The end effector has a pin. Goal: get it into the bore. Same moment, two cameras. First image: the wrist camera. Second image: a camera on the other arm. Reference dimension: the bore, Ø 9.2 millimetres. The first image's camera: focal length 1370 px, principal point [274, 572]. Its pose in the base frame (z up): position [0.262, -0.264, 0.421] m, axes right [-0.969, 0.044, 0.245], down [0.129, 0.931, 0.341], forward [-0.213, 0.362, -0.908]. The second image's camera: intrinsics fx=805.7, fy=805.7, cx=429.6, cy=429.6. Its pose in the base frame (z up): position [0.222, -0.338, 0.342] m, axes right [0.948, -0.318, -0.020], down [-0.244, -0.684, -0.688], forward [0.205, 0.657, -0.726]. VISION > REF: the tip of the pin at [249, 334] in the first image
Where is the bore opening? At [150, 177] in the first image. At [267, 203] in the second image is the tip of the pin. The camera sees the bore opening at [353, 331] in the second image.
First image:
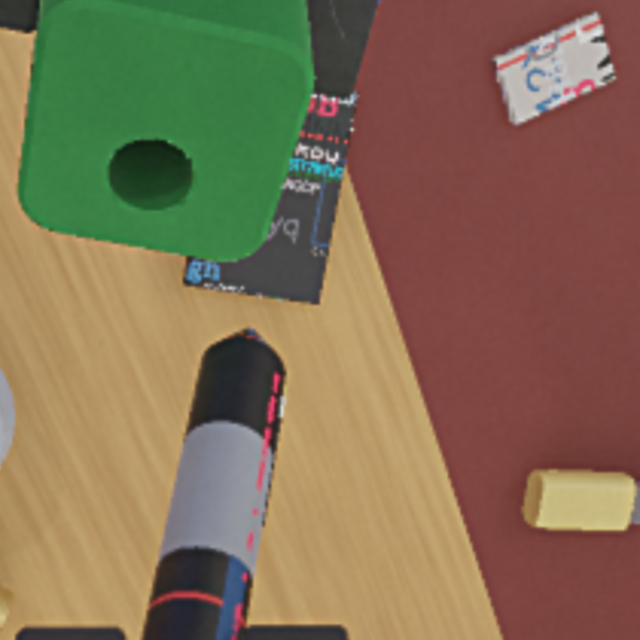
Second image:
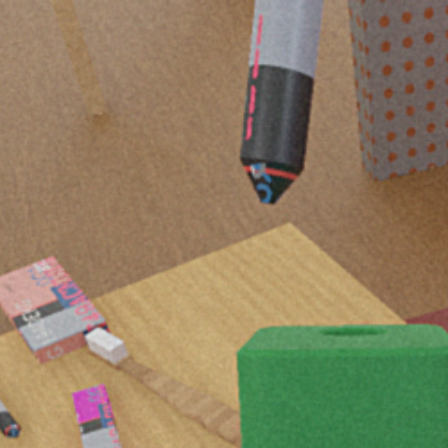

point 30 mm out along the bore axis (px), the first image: [147, 372]
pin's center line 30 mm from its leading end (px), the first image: [207, 558]
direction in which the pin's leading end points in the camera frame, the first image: [0.11, -0.78, 0.61]
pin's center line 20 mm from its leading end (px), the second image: [284, 51]
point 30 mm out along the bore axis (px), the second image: [348, 102]
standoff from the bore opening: 17.4 mm
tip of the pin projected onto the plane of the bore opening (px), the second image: [273, 329]
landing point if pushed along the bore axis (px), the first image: [244, 229]
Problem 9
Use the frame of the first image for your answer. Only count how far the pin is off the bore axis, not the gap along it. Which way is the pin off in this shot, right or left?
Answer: It's off to the right.
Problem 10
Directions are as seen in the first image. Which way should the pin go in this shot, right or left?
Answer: It should go left.
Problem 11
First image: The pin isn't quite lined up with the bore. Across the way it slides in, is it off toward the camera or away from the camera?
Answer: away
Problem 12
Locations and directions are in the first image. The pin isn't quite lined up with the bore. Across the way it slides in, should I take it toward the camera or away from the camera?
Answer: toward
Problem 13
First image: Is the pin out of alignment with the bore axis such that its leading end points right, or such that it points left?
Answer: right
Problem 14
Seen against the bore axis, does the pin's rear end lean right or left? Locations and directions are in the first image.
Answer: left
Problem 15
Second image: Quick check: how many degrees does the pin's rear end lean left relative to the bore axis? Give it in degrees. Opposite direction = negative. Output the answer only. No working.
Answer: -9
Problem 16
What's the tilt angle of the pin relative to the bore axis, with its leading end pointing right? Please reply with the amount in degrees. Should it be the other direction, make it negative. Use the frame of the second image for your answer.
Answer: -9
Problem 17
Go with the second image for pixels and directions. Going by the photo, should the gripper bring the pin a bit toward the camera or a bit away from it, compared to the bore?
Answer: A bit toward the camera, 4.9 mm.
